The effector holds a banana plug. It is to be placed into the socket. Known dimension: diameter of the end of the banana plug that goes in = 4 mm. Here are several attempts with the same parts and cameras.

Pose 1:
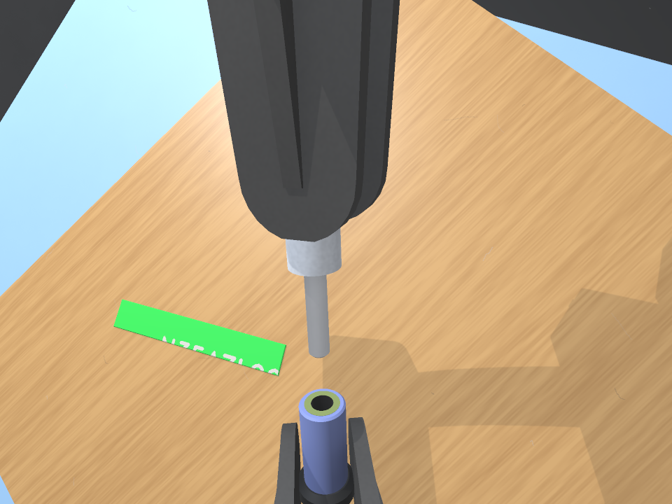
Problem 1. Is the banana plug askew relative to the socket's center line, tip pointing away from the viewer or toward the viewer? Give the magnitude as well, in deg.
0.0°
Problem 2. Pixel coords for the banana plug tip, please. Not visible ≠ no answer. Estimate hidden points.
(319, 353)
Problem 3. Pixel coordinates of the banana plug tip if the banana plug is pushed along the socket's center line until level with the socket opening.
(322, 403)
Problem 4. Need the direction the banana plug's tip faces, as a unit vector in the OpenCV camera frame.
[0.03, 0.94, 0.34]

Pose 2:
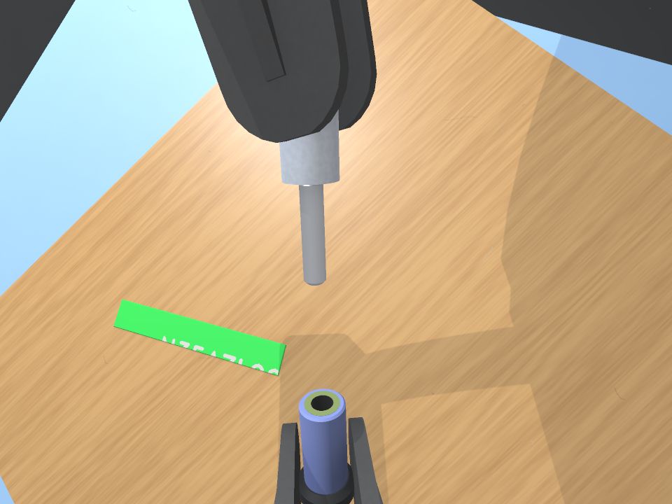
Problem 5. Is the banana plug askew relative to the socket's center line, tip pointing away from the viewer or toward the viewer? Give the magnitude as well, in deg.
toward, 1.2°
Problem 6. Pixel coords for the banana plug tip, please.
(315, 282)
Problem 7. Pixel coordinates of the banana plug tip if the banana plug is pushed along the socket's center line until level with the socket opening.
(321, 403)
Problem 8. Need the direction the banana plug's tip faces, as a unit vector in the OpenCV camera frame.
[0.02, 0.95, 0.32]

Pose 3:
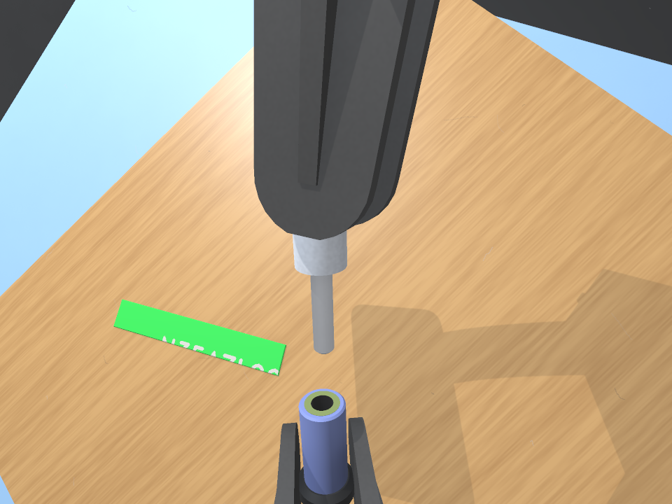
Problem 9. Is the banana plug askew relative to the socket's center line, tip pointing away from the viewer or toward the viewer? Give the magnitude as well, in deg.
away, 1.2°
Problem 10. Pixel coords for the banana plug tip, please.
(324, 350)
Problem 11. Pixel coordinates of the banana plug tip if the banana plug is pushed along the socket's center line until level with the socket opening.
(326, 395)
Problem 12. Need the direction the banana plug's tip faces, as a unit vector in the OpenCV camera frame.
[0.02, 0.94, 0.35]

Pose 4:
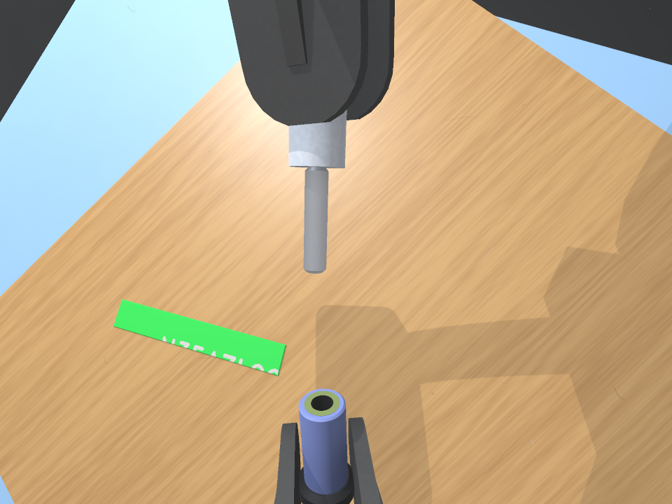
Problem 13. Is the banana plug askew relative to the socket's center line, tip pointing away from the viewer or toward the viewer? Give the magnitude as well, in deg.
toward, 9.2°
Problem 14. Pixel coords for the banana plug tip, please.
(314, 271)
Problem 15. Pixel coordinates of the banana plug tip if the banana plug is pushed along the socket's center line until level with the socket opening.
(322, 402)
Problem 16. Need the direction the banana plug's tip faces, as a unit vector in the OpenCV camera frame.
[-0.03, 0.98, 0.18]

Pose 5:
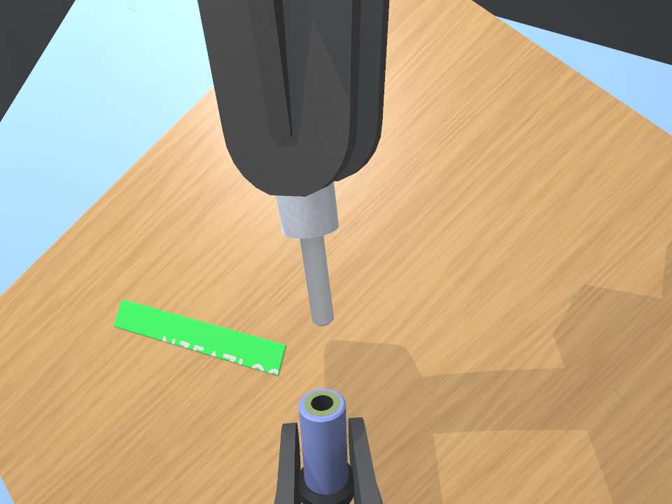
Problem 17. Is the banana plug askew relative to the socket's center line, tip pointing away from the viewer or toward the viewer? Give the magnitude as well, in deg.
away, 1.9°
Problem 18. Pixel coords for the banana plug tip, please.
(323, 321)
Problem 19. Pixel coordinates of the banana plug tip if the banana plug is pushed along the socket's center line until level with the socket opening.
(327, 405)
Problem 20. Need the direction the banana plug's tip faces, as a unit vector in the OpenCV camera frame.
[0.11, 0.92, 0.37]

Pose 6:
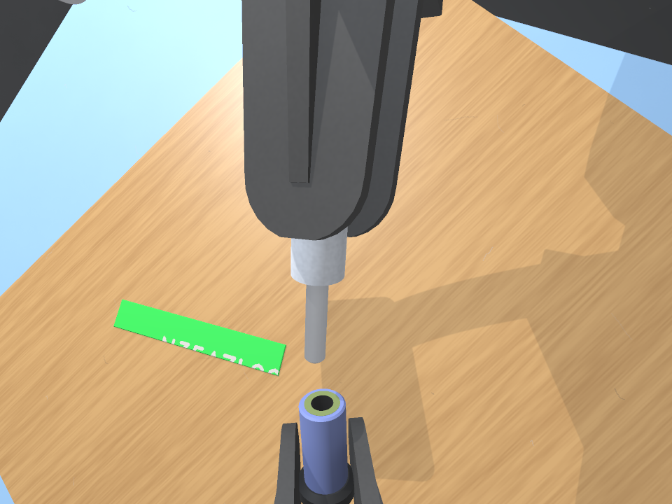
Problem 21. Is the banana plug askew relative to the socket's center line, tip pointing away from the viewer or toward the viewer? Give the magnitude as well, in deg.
away, 2.4°
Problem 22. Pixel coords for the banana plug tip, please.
(314, 358)
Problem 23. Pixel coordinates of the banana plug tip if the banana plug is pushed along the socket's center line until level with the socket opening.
(317, 401)
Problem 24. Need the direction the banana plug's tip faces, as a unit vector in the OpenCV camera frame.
[-0.05, 0.93, 0.37]

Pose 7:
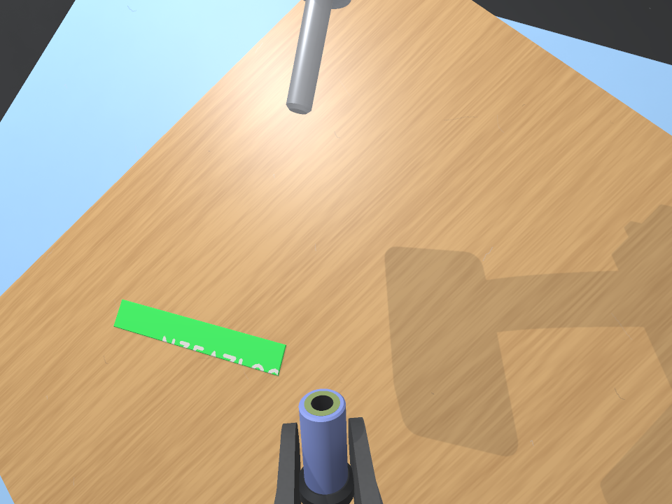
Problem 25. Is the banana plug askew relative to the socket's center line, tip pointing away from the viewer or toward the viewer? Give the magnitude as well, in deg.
toward, 13.7°
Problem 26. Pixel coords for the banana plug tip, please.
(298, 111)
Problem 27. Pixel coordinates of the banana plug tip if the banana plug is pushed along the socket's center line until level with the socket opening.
(315, 401)
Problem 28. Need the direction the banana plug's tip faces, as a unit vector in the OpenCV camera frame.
[-0.20, 0.98, 0.08]

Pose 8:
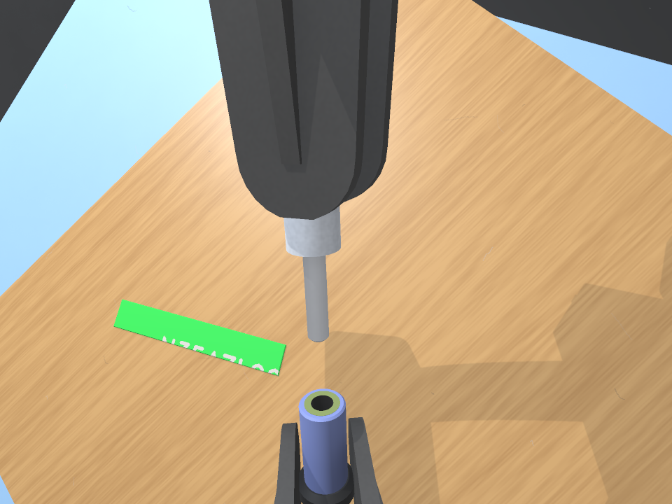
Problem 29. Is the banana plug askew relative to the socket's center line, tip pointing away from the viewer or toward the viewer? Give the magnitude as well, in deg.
0.0°
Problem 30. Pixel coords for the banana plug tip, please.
(318, 338)
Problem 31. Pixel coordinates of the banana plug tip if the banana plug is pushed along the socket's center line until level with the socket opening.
(322, 402)
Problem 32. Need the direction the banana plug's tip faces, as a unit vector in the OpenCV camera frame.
[0.03, 0.94, 0.34]
